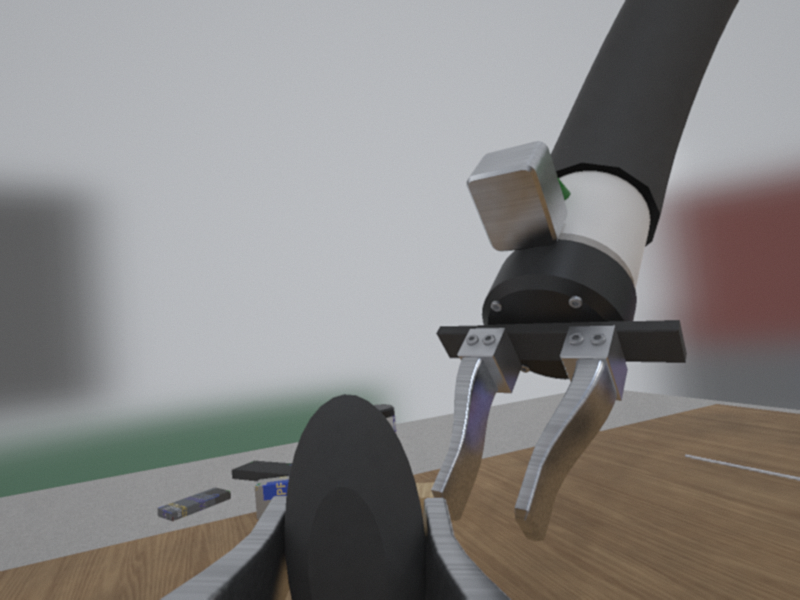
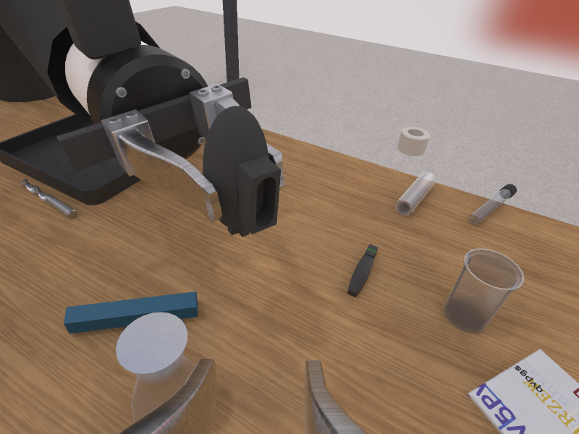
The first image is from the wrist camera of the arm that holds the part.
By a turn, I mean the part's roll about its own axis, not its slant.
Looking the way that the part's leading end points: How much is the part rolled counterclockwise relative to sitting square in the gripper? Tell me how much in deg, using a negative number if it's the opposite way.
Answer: 6

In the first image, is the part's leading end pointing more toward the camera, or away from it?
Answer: away
